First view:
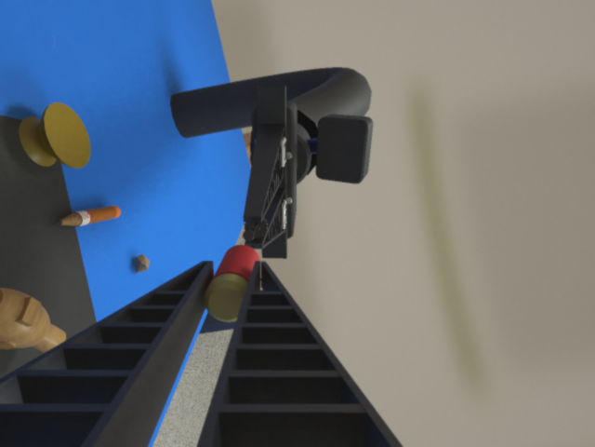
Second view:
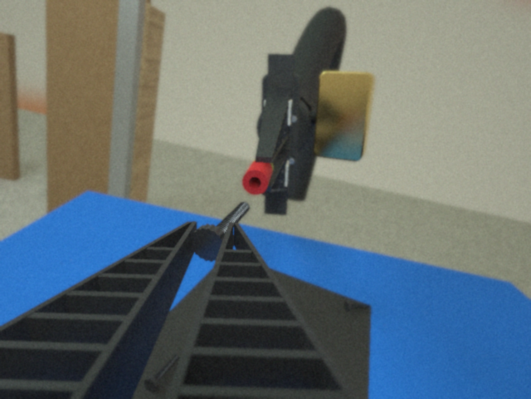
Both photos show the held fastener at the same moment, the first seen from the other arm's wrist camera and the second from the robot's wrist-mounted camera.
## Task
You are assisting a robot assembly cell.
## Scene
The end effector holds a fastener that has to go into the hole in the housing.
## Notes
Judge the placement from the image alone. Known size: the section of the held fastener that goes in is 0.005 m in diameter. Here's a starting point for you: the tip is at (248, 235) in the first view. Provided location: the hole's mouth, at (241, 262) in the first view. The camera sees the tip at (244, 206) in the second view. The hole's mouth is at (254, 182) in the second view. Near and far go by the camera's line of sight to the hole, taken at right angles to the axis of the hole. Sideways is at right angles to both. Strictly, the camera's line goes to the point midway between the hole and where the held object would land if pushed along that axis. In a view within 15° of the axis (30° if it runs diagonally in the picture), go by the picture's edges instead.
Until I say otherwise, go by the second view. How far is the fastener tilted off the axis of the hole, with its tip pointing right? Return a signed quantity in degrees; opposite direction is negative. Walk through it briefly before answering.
Tip at (244, 206)
30 mm back along its center line: (212, 239)
If it were straight, that would be at (228, 240)
The difference has a component of 14.5 px left
At about 3.04 px/mm, that's 14.5 / 3.04 = 4.8 mm
Its rear end leans asin(4.8 / 30) = 9° that way, so its tip points right
=> 9

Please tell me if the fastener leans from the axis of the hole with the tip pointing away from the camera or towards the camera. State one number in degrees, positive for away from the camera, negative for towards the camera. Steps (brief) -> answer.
Tip at (244, 206)
30 mm back along its center line: (212, 239)
If it were straight, that would be at (228, 240)
The difference has a component of 6.0 px away from the camera
At about 2.64 px/mm, that's 6.0 / 2.64 = 2.3 mm
Its rear end leans asin(2.3 / 30) = 4° that way, so its tip points towards the camera
=> -4

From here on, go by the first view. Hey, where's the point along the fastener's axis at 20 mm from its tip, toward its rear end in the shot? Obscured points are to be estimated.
(253, 229)

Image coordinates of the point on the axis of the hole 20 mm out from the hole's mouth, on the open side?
(248, 242)

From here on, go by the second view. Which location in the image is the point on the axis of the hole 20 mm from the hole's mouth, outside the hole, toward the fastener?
(248, 196)

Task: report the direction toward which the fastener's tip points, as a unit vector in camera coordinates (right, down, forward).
[0.29, -0.34, 0.89]

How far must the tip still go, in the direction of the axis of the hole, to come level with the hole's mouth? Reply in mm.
29.0 mm

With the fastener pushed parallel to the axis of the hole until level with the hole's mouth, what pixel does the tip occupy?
(254, 185)

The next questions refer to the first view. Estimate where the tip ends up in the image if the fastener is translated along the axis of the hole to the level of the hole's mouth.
(238, 261)

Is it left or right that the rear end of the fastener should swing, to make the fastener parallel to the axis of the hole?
left

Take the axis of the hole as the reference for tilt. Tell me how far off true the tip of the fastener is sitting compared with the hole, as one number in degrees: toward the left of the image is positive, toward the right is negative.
3°
